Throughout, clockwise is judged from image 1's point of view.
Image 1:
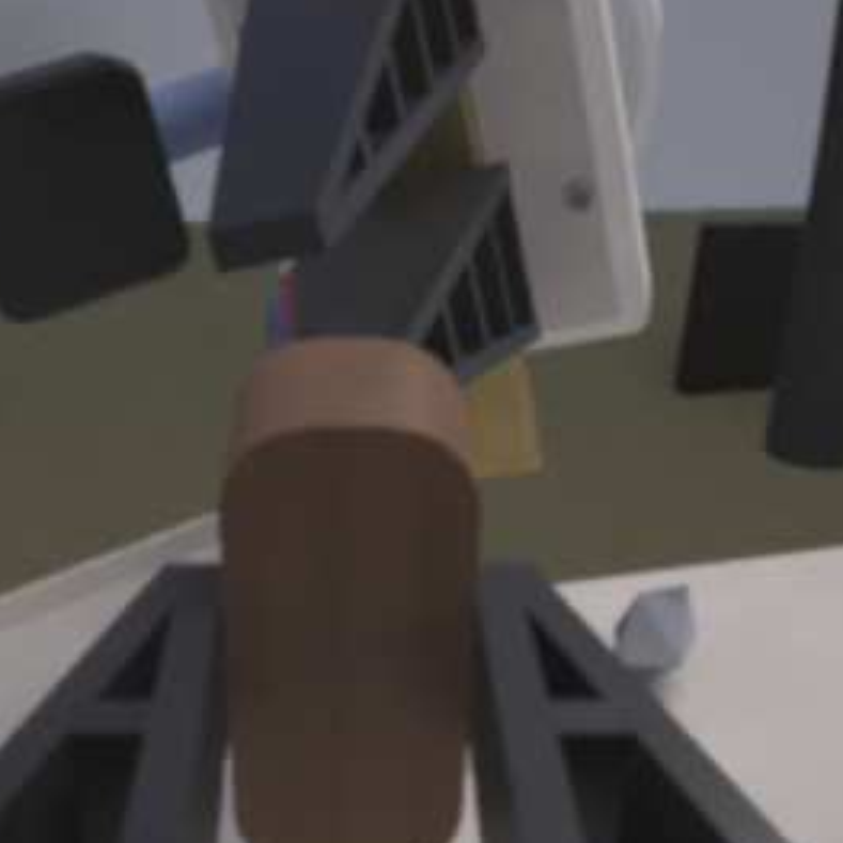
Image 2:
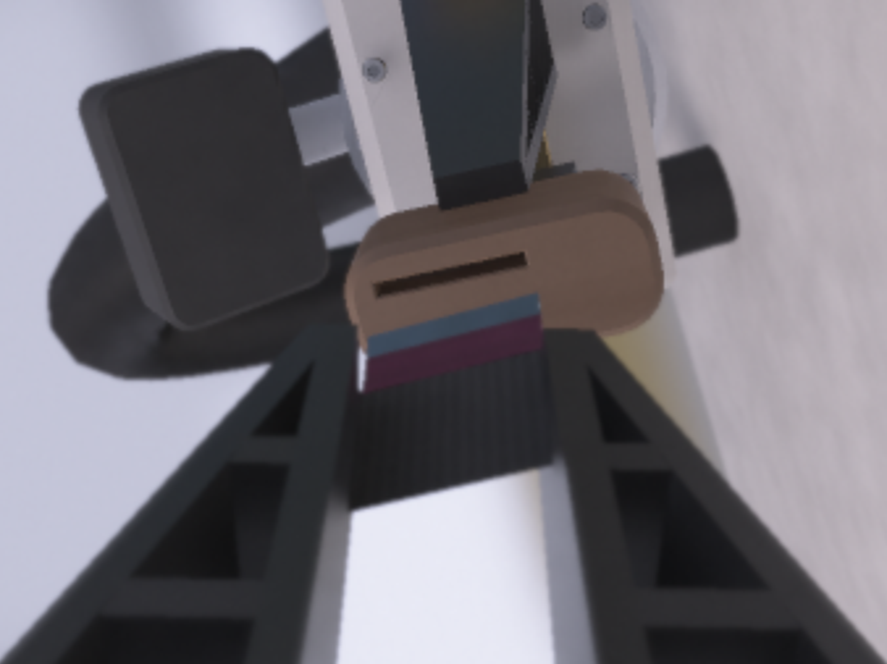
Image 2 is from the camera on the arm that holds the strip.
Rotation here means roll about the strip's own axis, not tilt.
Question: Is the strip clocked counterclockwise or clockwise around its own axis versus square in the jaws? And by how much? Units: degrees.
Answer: clockwise, 18°
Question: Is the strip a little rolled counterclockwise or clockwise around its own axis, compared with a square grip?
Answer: clockwise
